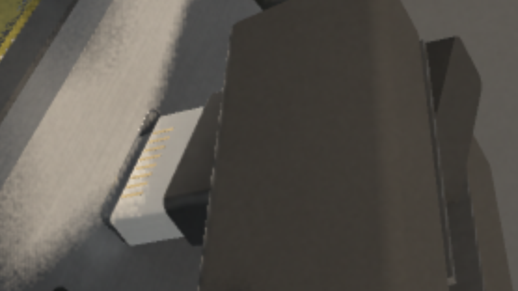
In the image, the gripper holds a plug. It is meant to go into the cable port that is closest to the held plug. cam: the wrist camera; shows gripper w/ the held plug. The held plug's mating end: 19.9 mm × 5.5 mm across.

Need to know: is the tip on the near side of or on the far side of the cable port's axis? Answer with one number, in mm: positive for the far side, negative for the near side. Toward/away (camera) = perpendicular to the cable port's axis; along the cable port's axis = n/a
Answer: 0

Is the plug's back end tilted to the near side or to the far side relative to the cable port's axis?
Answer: far side

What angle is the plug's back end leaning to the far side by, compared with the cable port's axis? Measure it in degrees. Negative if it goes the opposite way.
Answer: 4

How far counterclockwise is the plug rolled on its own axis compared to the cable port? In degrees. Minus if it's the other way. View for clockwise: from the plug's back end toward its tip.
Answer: 0

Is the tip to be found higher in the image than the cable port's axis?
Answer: no

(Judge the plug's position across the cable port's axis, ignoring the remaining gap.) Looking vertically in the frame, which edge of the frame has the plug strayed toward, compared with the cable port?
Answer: The bottom edge

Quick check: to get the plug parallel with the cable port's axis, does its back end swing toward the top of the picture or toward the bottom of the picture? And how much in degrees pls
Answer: up, 8°
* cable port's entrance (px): [141, 174]
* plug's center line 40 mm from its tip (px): [409, 125]

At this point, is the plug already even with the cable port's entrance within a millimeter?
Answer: yes
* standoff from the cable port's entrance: 1 mm
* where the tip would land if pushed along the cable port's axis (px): [142, 180]
